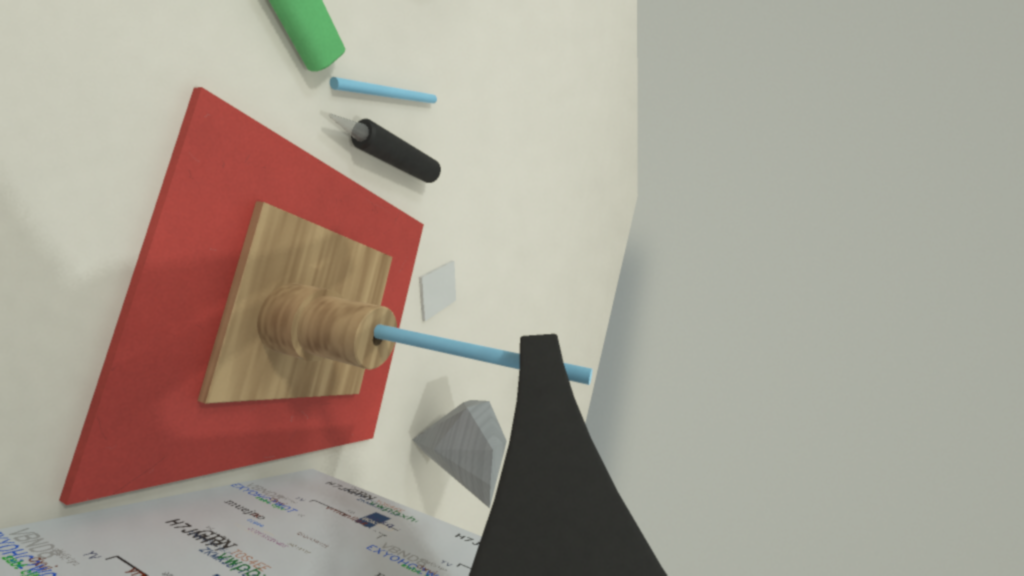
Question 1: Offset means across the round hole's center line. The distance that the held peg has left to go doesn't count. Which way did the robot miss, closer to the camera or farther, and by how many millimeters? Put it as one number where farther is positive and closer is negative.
-1.1 mm
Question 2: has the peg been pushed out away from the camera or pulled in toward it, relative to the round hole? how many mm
pulled in toward the camera, 1.1 mm
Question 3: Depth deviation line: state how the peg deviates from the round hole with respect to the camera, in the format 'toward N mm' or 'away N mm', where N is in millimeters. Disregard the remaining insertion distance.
toward 1.1 mm
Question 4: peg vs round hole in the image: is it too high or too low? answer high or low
high
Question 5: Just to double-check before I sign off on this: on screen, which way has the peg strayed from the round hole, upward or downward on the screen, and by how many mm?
Upward, 1.9 mm
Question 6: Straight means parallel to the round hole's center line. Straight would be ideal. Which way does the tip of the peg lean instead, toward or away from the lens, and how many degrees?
Toward the lens, 3°
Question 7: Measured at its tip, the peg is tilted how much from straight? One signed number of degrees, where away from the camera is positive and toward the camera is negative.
-3°
